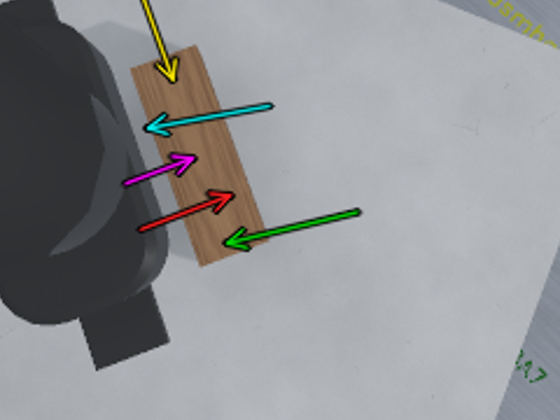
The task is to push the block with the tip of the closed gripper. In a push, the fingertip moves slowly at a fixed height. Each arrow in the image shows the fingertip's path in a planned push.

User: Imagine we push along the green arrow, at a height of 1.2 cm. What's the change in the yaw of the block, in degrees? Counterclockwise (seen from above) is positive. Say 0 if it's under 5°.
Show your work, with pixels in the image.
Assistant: The push goes from (357, 212) to (227, 243).
In the image, it goes mostly left.
The center of mass is at (200, 155).
The push's line passes below the center of mass.
Pushing left, below the center of mass, turns it clockwise.
Answer: -25
